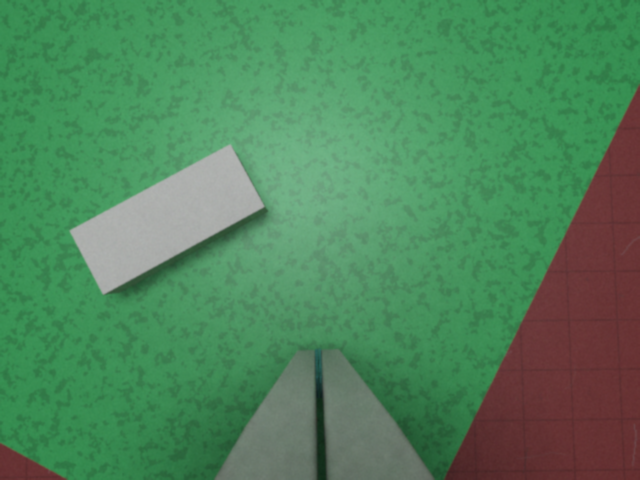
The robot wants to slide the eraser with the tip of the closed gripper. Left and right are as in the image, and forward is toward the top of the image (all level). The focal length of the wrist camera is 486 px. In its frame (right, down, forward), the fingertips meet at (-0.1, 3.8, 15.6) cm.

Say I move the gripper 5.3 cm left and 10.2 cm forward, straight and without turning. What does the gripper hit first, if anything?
The eraser

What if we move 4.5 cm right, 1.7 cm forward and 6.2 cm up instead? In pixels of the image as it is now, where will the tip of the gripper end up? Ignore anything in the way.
(550, 326)

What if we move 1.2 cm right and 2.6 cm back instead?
(356, 442)

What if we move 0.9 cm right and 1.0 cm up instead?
(348, 364)

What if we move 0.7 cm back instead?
(318, 380)
